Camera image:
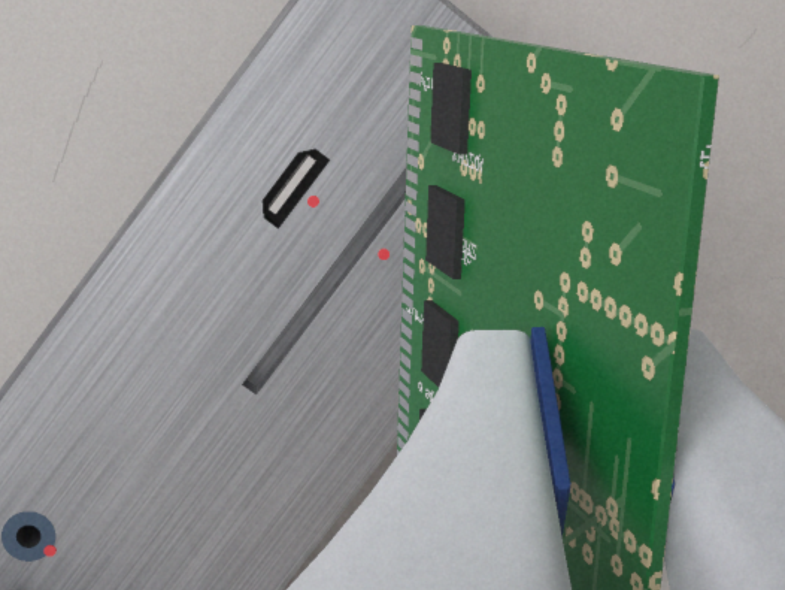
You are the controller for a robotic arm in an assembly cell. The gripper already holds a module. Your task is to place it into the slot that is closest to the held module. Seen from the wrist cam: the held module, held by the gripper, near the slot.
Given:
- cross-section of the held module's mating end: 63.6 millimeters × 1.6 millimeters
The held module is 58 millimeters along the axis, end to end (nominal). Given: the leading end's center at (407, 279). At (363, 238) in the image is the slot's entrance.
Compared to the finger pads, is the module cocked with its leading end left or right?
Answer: Left

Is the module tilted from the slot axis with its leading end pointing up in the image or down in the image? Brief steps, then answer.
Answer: Leading end at (407, 279)
50 mm back along its center line: (613, 435)
If it were straight, that would be at (484, 370)
The difference has a component of 76.0 px down in the image
At about 11.4 px/mm, that's 76.0 / 11.4 = 6.7 mm
Its back end leans asin(6.7 / 50) = 8° that way, so its leading end points up in the image
Answer: Up

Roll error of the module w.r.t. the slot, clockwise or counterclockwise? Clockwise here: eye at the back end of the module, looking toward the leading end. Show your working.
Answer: Across its leading end, its midline runs from (400, 495) to (416, 34)
Matched to the slot, that would run from (265, 470) to (550, 87)
So it's rolled about 38° counterclockwise
Answer: Counterclockwise

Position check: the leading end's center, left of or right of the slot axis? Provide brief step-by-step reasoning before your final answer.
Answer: Leading end at (407, 279), slot at (363, 238)
Gap along the axis ≈ 46.2 mm
Pushed straight in, it lands at (373, 238)
Its miss has a component of 10.0 px right
Scale that way ≈ 5.84 px/mm
Offset = 10.0 / 5.84 = 1.7 mm
Answer: Right

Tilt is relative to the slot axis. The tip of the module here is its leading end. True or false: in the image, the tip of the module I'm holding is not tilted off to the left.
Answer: False

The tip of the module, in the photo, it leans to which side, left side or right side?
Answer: left
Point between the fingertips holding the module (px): (578, 358)
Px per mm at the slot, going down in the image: 5.8
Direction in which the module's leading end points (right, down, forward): [-0.36, -0.28, 0.89]
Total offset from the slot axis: 1.7 mm
